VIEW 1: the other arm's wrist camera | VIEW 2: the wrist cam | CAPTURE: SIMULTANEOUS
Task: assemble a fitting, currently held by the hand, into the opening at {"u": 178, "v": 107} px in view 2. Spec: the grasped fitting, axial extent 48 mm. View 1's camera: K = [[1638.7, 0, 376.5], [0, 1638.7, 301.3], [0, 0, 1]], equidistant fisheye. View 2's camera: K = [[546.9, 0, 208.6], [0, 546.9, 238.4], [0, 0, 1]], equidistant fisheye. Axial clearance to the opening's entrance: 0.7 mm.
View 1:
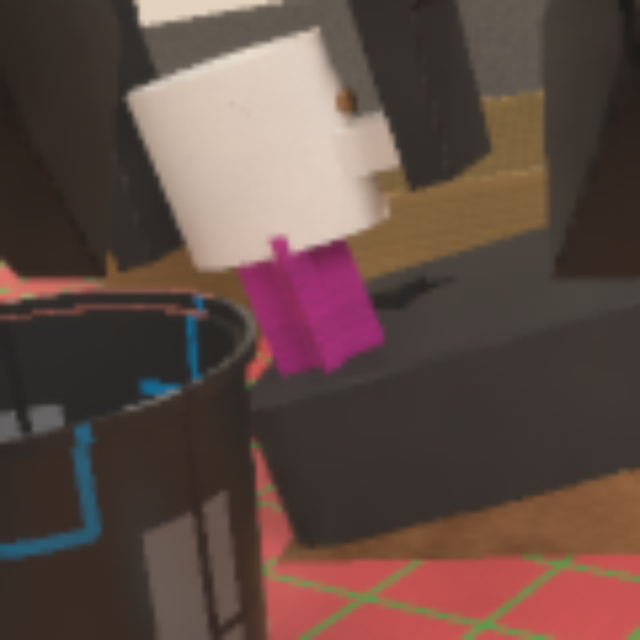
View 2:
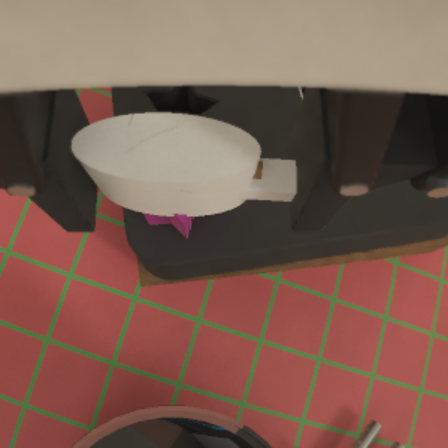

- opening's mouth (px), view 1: (395, 296)
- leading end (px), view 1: (335, 353)
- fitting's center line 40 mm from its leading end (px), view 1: (240, 115)
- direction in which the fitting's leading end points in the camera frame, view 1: [0.35, 0.90, 0.27]
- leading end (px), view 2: (178, 206)
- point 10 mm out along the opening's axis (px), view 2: (176, 90)
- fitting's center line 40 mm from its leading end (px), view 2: (167, 161)
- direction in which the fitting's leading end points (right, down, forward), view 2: [0.00, 0.16, 0.99]
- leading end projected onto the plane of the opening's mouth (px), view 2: (179, 207)
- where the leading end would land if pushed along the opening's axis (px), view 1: (336, 357)

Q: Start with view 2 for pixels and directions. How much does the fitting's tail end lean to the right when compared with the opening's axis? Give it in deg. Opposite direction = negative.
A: 0

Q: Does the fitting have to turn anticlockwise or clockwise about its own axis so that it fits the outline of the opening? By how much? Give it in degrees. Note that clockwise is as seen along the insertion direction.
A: anticlockwise, 12°

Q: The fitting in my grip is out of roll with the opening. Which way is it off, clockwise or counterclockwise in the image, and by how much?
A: Clockwise, by 12°.

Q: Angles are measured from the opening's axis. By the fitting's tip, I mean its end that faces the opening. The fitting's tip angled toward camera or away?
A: away

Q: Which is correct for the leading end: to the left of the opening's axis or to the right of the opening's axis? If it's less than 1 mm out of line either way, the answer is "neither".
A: left

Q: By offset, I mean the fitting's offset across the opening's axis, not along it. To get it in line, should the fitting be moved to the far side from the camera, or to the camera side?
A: To the far side from the camera, 29.5 mm.

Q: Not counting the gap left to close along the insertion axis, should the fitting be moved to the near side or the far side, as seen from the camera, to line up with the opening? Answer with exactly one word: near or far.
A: far

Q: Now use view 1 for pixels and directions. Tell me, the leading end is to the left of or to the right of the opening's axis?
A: left

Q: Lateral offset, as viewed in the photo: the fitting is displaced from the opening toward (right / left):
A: Left

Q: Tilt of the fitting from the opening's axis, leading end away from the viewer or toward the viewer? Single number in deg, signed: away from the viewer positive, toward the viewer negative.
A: 4

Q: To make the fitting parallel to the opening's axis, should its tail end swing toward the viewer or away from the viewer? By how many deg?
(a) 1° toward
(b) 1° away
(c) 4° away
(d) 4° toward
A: c
